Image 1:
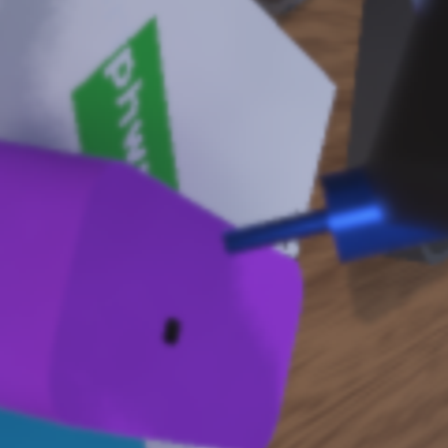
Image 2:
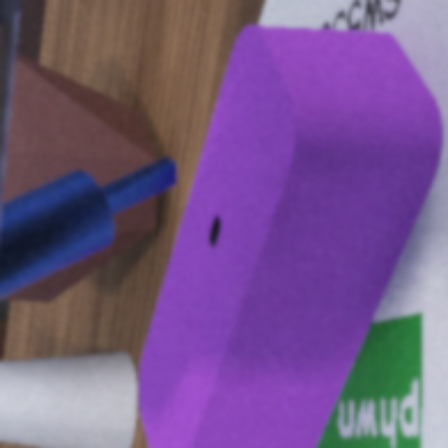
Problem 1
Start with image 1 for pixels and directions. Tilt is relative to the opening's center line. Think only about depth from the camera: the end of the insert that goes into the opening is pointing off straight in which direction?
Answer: Toward the camera

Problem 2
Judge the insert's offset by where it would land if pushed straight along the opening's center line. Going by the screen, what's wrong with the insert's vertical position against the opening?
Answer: It's high

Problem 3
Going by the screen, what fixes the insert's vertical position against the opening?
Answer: Bring it lower

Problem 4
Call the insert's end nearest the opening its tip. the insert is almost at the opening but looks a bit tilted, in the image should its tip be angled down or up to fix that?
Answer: its tip should be angled up.

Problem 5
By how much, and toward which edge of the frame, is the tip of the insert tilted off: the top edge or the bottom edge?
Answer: 24° toward the bottom edge

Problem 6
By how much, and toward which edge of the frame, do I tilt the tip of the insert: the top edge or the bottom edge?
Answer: 24° toward the top edge

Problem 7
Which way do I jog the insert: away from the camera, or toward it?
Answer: away

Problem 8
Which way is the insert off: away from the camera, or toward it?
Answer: toward
